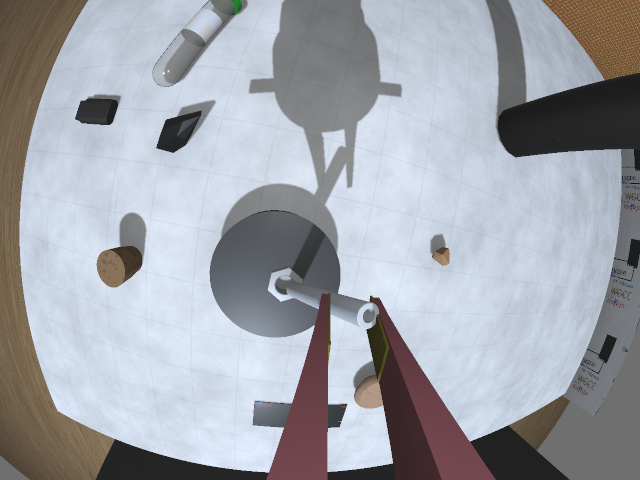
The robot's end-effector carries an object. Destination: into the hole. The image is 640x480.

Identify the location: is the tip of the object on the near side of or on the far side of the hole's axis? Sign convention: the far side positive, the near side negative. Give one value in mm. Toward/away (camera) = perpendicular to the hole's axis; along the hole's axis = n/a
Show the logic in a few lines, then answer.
Tip at (293, 289), hole at (285, 285)
Gap along the axis ≈ 4.0 mm
Pushed straight in, it lands at (293, 287)
Its miss has a component of 3.7 px to the far side
Scale that way ≈ 1.36 px/mm
Offset = 3.7 / 1.36 = 2.7 mm
Final answer: 2.7

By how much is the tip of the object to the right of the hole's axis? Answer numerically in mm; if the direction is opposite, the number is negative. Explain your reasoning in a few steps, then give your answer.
Tip at (293, 289), hole at (285, 285)
Gap along the axis ≈ 4.0 mm
Pushed straight in, it lands at (293, 287)
Its miss has a component of 7.6 px right
Scale that way ≈ 1.44 px/mm
Offset = 7.6 / 1.44 = 5.3 mm
Final answer: 5.3

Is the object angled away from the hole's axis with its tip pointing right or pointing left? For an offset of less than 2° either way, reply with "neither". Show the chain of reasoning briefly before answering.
Tip at (293, 289)
50 mm back along its center line: (327, 301)
If it were straight, that would be at (302, 321)
The difference has a component of 28.6 px right
At about 1.99 px/mm, that's 28.6 / 1.99 = 14.4 mm
Its back end leans asin(14.4 / 50) = 17° that way, so its tip points left
Final answer: Left

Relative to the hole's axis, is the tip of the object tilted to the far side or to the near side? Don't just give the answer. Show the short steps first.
Tip at (293, 289)
50 mm back along its center line: (327, 301)
If it were straight, that would be at (302, 321)
The difference has a component of 11.9 px to the near side
At about 1.78 px/mm, that's 11.9 / 1.78 = 6.7 mm
Its back end leans asin(6.7 / 50) = 8° that way, so its tip points to the far side
Final answer: Far side
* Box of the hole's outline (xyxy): [275, 275, 294, 294]
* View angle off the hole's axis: 18°
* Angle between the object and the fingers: 32°
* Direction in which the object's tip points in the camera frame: [-0.45, 0.06, 0.89]
